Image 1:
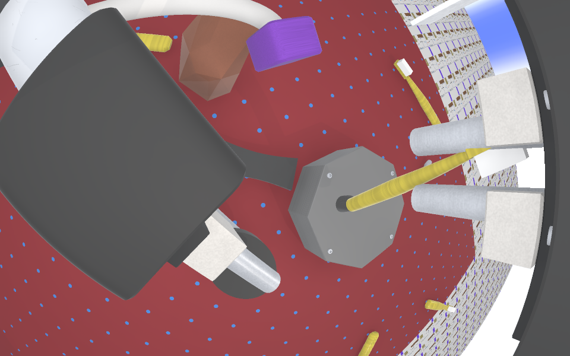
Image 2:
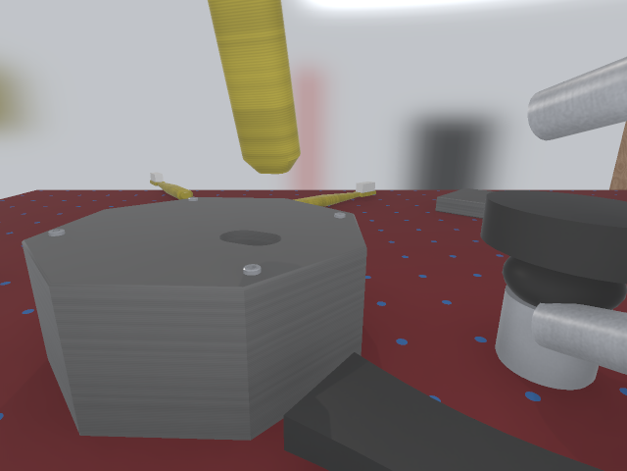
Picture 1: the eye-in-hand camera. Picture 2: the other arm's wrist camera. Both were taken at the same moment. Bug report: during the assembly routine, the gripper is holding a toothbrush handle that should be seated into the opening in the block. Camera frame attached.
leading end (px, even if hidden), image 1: (352, 205)
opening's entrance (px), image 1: (345, 203)
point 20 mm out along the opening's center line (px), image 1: (361, 206)
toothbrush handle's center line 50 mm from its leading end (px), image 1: (403, 184)
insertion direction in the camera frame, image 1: [-0.36, -0.01, 0.93]
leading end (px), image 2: (274, 169)
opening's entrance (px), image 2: (250, 237)
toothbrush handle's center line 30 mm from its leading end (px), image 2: (252, 44)
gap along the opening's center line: 20.9 mm
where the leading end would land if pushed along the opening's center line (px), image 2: (275, 243)
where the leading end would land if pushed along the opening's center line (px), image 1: (335, 202)
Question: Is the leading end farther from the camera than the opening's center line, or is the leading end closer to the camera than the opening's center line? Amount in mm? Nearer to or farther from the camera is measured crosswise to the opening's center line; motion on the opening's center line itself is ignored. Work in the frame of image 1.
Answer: closer, 9.8 mm
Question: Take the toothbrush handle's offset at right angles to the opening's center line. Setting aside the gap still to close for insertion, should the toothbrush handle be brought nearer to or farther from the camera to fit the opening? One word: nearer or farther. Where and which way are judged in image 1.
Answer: farther
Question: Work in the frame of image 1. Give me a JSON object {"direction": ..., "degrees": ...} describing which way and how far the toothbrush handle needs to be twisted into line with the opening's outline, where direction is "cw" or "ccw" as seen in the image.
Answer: {"direction": "cw", "degrees": 8}
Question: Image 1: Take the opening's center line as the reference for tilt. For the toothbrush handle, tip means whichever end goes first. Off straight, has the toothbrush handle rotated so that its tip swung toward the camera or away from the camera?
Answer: Away from the camera
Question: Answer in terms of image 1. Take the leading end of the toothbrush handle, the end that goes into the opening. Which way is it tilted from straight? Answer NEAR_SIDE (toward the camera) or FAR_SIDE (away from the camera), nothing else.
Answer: FAR_SIDE
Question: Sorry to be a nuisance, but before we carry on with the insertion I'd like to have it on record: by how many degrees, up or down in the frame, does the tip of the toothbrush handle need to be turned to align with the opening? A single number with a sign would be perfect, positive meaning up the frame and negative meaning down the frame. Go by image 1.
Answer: +18°
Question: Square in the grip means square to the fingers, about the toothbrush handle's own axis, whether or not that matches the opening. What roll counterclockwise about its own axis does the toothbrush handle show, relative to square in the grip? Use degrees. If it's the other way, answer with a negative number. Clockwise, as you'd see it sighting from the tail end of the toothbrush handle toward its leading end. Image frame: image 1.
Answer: 8
